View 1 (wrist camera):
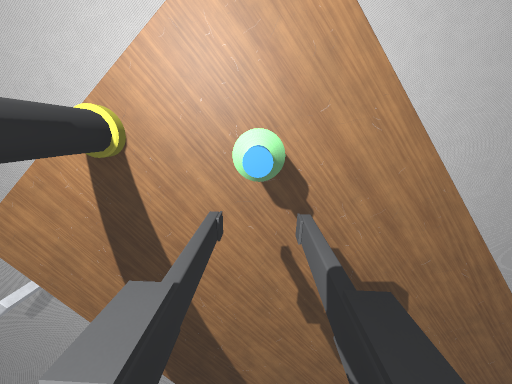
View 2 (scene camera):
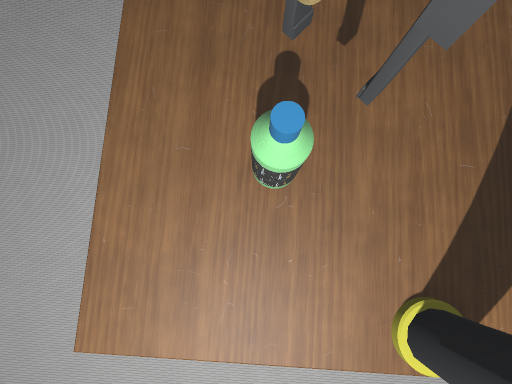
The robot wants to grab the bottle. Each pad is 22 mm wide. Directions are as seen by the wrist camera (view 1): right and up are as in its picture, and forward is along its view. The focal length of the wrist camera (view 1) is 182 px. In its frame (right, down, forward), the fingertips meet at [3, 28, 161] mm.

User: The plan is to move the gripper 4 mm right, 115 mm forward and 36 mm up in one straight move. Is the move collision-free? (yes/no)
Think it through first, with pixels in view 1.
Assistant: Path of the gripper's tip: [259, 223] to [260, 186]
Height above the table: 194 mm to 74 mm
Nothing is in the way.
Answer: yes
